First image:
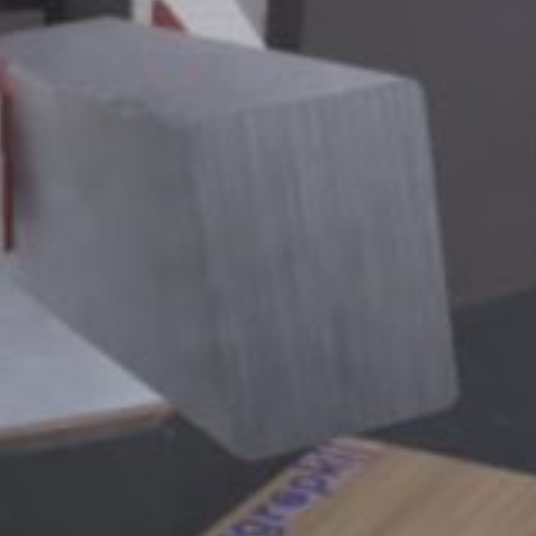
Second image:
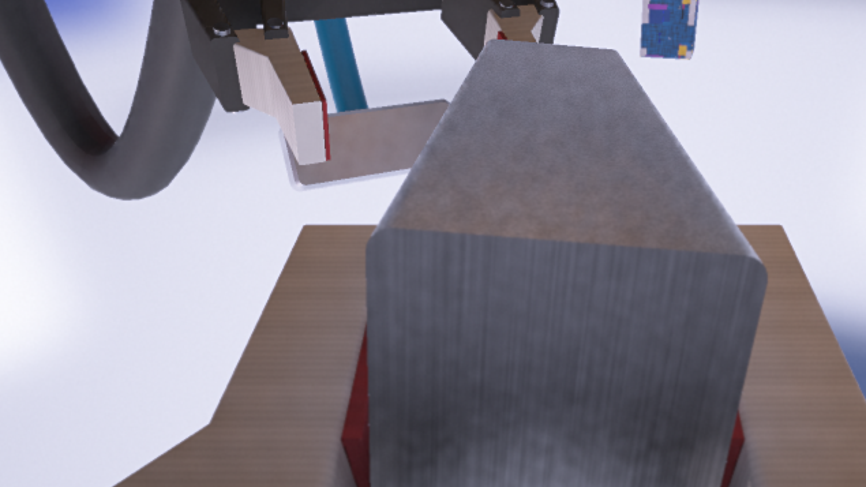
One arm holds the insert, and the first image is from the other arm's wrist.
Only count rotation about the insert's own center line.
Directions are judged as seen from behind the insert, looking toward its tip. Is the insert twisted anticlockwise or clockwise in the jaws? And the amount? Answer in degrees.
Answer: clockwise, 5 degrees
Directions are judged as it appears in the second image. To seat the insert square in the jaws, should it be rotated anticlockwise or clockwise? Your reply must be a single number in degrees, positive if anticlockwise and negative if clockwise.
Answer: 5
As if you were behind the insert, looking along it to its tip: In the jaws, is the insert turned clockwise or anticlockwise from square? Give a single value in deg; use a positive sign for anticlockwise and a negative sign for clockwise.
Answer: -5
